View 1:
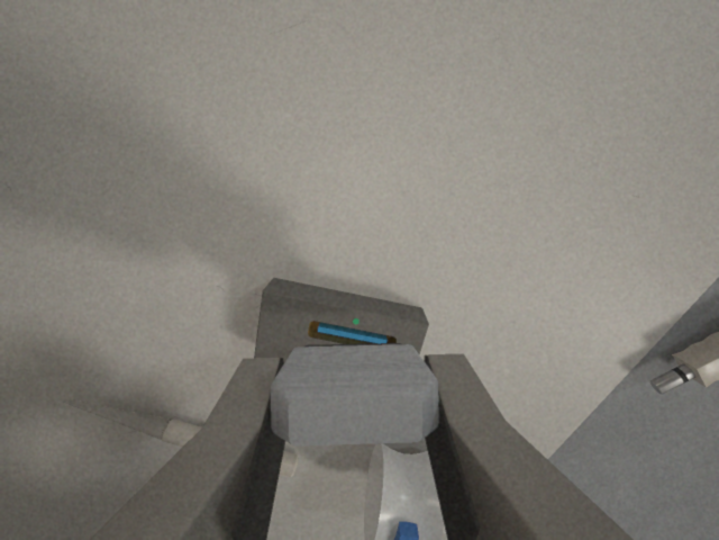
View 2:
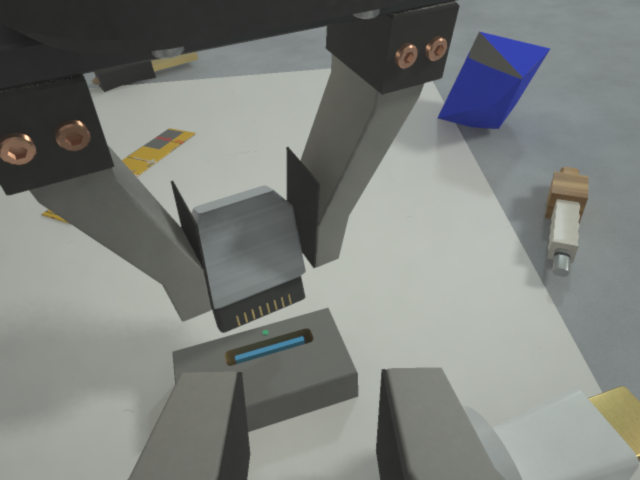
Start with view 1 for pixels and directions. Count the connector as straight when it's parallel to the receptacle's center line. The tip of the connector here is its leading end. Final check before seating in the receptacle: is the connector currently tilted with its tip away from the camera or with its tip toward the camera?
It is tilted with its tip 16° away from the camera.

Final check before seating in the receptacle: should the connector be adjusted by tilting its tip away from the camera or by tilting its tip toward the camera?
It should be adjusted by tilting its tip 16° toward the camera.

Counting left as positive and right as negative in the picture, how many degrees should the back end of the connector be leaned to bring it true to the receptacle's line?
2°

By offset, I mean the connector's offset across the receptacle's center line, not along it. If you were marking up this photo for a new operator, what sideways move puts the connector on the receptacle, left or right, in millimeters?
Left, 0.7 mm

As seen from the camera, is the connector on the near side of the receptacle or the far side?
near

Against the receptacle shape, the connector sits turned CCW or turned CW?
CCW

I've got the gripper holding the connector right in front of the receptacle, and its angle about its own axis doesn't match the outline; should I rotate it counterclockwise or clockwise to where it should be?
Rotate it 13° clockwise.

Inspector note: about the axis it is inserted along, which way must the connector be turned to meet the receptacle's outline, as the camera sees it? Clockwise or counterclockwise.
clockwise
